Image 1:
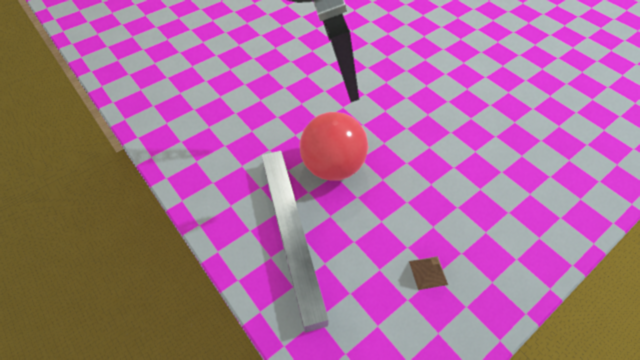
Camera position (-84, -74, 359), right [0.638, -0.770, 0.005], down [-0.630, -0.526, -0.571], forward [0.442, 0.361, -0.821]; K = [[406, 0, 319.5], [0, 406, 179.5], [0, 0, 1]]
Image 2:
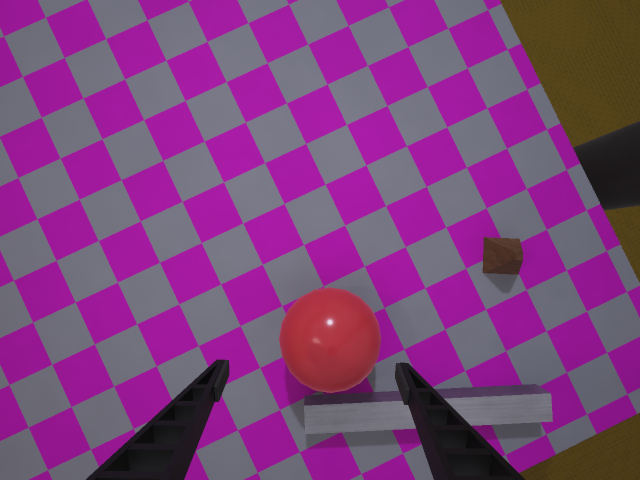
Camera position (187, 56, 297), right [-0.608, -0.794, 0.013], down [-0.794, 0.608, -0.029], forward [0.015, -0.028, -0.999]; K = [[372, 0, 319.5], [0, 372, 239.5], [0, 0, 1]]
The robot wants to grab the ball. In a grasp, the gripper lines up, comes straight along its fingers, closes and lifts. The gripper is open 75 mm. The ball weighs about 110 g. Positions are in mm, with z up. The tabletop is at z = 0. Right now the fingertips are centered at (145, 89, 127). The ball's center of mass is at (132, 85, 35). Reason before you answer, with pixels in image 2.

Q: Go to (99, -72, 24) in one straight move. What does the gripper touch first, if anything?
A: Path of the gripper's tip: (312, 368) to (525, 240)
Height above the table: 127 mm to 24 mm
Nothing is in the way.
Answer: Nothing
